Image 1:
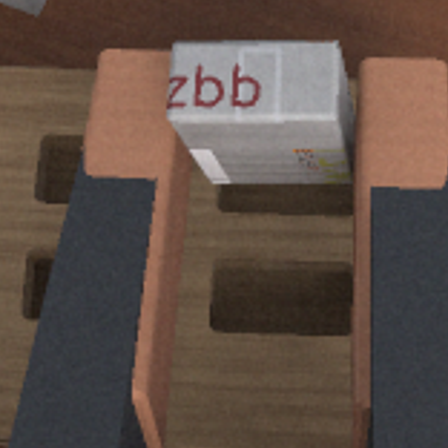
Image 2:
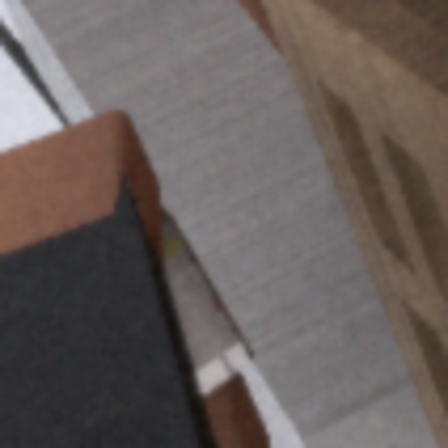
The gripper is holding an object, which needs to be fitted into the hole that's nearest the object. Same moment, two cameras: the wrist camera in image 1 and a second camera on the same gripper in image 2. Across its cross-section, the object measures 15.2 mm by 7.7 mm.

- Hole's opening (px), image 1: (287, 179)
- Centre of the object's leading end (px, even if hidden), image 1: (283, 150)
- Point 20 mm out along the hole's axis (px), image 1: (283, 116)
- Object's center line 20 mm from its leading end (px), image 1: (254, 83)
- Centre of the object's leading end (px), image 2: (201, 273)
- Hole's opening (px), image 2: (365, 177)
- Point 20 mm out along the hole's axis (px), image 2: (148, 285)
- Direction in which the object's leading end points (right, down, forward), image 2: [0.83, -0.55, 0.08]
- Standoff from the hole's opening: 15.9 mm
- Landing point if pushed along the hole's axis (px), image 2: (375, 185)
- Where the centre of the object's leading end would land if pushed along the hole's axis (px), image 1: (286, 196)
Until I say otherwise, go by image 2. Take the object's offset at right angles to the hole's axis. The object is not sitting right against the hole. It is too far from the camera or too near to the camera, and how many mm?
Too near to the camera, by 1.9 mm.
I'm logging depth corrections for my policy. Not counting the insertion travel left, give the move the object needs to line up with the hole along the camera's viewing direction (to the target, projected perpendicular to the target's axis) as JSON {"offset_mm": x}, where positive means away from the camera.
{"offset_mm": 1.9}
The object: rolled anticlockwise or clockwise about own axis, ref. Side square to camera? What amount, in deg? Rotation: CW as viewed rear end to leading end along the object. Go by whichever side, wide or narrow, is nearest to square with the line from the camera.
Clockwise, 27°
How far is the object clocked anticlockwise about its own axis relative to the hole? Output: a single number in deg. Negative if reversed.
0
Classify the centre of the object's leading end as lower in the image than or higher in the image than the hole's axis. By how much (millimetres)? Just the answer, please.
Lower, 1.0 mm
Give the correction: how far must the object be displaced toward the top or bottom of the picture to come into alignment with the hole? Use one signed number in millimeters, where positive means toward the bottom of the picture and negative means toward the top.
-1.0 mm
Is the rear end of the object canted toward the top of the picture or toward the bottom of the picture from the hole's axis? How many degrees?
Down, 7°
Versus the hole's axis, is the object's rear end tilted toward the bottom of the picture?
Yes
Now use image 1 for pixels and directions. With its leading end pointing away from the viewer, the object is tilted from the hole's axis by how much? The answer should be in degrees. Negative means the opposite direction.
+2
